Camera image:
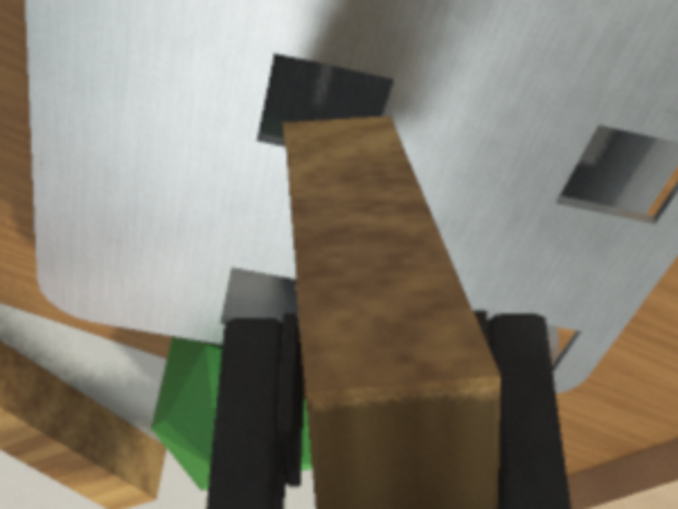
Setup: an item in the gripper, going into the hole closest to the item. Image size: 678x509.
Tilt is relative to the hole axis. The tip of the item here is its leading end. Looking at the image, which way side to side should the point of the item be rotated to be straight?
Right
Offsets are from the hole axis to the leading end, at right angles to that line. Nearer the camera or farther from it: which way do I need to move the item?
Nearer the camera.
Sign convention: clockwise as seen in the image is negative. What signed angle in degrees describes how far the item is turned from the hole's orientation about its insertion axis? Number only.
15
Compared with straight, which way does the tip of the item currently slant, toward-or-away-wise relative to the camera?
Away from the camera
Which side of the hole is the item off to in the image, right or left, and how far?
Right, 4.6 mm
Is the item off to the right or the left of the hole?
It's off to the right.
